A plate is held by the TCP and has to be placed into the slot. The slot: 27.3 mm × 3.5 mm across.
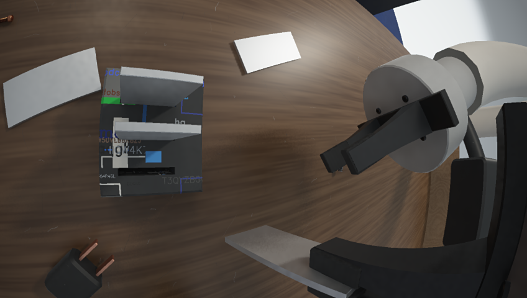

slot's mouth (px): (146, 171)
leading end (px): (246, 233)
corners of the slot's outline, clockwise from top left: (117, 168), (174, 167), (175, 174), (117, 176)
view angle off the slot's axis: 7.6°
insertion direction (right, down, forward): [-0.60, 0.01, 0.80]
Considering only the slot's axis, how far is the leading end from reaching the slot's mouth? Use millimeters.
Unclear from nearly end-on: roughly 2 to 13 mm. A look from the side would settle it.
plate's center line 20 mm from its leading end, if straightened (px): (270, 246)
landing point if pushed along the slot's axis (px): (235, 226)
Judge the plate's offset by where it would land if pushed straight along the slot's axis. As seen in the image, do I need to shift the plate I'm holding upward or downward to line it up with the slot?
upward
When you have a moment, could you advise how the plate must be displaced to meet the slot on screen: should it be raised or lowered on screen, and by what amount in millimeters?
Raised, 33 mm
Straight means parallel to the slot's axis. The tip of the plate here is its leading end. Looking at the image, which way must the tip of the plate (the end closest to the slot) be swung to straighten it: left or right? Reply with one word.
right
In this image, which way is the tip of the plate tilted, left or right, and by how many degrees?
Left, 5.1 degrees
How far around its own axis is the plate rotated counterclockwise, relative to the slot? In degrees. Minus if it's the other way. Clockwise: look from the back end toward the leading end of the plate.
0.8
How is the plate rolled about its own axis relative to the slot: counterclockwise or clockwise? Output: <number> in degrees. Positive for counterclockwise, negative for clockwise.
0.8
